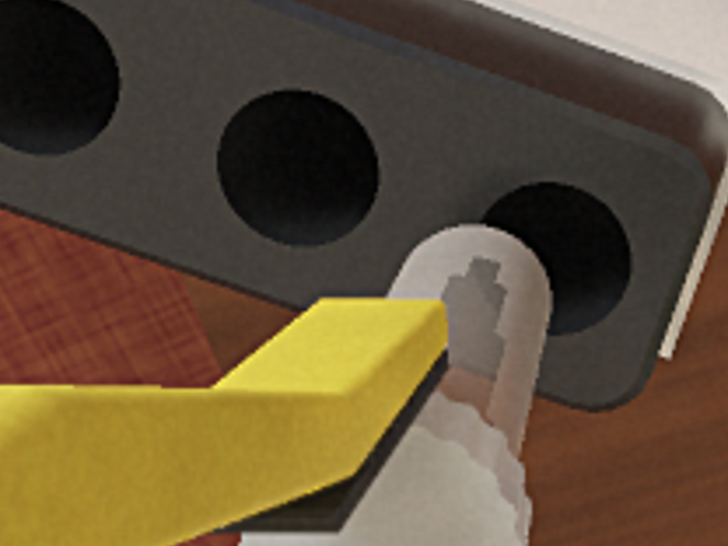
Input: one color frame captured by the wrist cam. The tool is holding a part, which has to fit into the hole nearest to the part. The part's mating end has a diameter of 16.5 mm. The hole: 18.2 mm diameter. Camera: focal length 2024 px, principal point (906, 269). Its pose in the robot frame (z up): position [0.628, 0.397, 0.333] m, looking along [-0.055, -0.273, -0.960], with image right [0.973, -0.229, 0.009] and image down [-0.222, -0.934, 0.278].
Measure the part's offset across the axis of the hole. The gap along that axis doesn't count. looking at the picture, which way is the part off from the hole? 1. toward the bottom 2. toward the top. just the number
1
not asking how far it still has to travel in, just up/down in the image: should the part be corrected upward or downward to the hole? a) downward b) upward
b
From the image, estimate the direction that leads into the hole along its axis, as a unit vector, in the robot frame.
[0.00, 0.00, -1.00]
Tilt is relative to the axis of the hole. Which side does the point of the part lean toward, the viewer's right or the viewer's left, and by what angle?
The viewer's left, 6°
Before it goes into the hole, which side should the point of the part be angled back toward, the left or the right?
It should be angled back toward the right.
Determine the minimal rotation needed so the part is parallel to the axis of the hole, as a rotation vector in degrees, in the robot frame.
[1, -6, 0]
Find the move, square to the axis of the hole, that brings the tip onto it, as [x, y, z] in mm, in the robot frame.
[6.5, -0.7, 0.0]
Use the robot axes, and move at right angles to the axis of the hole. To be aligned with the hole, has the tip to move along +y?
no
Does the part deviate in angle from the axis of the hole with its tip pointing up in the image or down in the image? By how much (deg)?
2 deg down
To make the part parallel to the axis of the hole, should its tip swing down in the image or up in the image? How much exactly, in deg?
2 deg up
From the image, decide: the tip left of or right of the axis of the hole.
left
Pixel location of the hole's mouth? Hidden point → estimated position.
(551, 259)
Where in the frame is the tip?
(474, 297)
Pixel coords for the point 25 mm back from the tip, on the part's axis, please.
(450, 363)
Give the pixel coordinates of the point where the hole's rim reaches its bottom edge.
(555, 335)
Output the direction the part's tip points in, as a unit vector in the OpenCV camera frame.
[-0.11, -0.24, 0.96]
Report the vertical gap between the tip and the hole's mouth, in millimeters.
12
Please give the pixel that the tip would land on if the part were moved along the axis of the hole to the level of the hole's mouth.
(495, 266)
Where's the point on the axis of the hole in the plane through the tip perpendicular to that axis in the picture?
(534, 290)
